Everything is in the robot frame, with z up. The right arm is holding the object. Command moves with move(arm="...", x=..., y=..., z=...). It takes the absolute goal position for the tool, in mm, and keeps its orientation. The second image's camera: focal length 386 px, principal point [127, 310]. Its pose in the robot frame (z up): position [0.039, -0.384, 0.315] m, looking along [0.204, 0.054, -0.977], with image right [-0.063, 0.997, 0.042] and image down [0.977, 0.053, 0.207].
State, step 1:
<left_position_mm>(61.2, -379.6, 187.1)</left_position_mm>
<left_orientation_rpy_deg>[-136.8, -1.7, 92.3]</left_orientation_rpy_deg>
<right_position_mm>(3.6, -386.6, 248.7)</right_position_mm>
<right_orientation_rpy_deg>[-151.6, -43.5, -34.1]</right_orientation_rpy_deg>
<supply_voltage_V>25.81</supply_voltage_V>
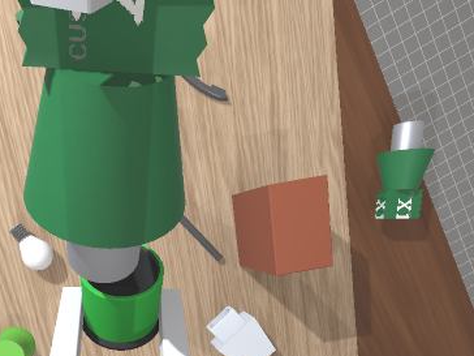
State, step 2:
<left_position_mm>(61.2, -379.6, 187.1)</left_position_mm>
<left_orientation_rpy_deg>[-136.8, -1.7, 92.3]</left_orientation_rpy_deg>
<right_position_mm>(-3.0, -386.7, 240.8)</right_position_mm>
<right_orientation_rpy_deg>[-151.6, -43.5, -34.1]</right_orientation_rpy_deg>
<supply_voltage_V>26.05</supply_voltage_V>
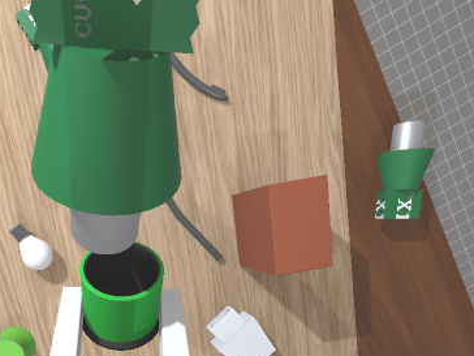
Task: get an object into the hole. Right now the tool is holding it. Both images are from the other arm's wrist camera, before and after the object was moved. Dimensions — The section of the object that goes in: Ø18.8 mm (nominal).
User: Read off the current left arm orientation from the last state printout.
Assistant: [-136.8, -1.7, 92.3]
